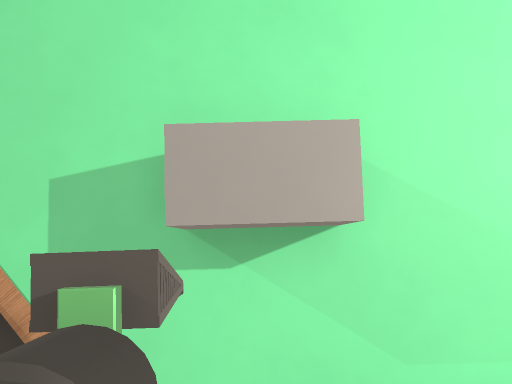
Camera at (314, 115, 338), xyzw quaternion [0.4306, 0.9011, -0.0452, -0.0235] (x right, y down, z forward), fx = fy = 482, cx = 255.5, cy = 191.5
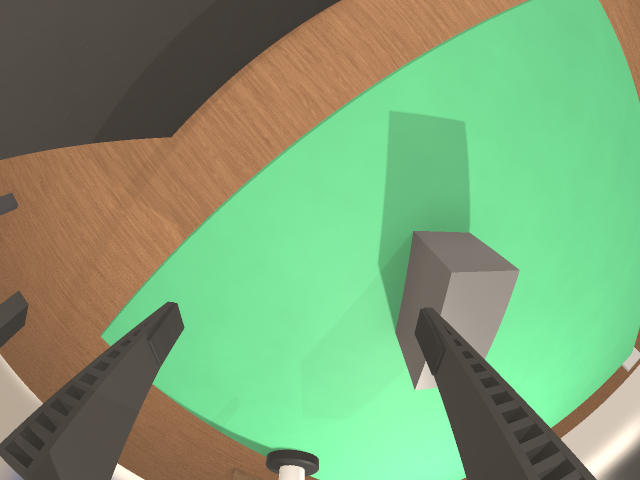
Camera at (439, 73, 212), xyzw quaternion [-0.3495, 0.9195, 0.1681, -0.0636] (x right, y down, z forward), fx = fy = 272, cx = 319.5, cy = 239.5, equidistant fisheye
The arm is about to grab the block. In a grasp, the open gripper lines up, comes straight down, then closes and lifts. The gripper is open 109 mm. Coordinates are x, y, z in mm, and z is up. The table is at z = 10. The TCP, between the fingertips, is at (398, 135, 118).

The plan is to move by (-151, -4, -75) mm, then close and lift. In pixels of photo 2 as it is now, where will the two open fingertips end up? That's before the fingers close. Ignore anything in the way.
(377, 355) and (483, 343)

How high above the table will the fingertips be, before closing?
33 mm

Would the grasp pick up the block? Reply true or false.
true

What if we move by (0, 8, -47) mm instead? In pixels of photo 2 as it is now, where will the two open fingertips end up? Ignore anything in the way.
(207, 279) and (383, 282)

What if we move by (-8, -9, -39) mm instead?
(226, 276) and (415, 277)

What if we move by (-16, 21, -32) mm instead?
(210, 319) and (389, 323)

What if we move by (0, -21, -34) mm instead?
(224, 256) and (426, 257)

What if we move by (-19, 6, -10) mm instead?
(214, 332) and (423, 333)

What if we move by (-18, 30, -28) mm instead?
(203, 333) and (382, 338)

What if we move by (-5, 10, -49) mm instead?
(212, 284) and (385, 288)

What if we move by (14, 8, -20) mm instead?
(170, 287) and (376, 293)
